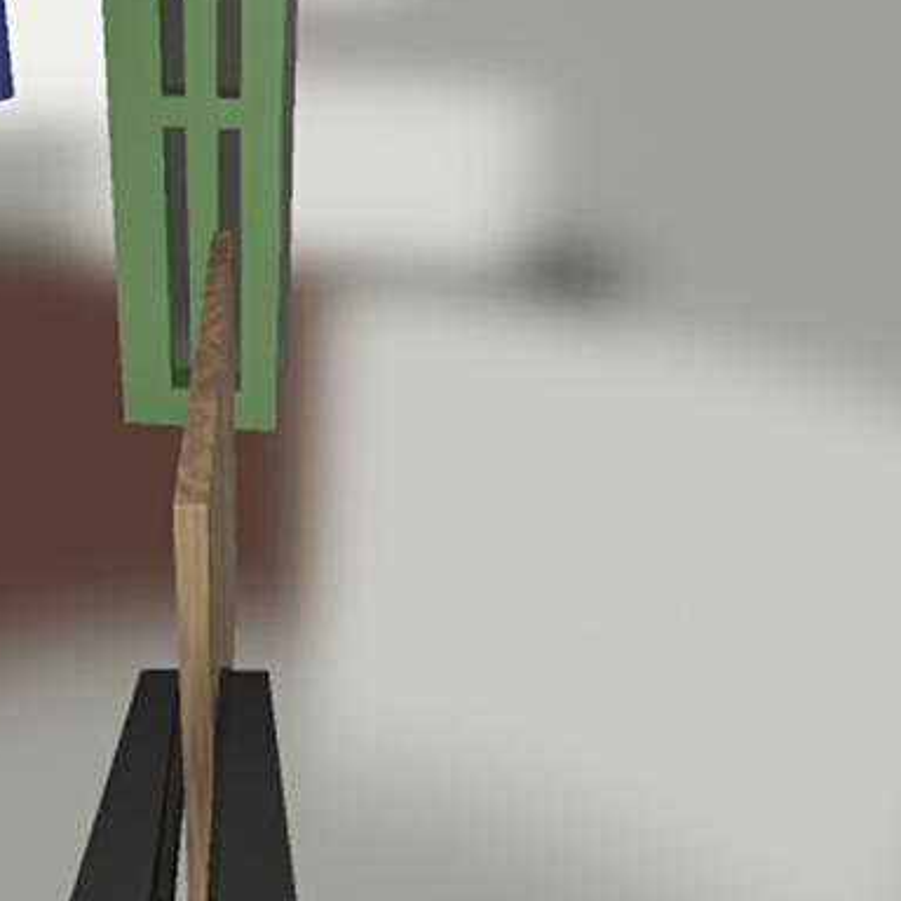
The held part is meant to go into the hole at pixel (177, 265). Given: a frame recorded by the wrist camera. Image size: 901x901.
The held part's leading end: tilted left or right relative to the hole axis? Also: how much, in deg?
Left, 3 deg
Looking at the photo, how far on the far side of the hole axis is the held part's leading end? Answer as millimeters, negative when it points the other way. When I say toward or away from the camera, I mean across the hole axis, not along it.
-11.7
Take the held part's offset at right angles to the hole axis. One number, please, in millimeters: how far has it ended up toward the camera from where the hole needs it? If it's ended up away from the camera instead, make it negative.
+11.7 mm
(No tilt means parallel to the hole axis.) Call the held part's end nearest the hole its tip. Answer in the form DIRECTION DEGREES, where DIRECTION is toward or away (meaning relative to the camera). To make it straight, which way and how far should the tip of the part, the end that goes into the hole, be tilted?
toward 7
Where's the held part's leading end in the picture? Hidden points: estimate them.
[225, 416]
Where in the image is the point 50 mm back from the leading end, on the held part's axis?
[209, 645]
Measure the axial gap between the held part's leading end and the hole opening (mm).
64.6 mm
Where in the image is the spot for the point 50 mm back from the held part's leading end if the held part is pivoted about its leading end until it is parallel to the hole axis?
[181, 676]
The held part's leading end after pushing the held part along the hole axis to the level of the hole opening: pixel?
[255, 239]
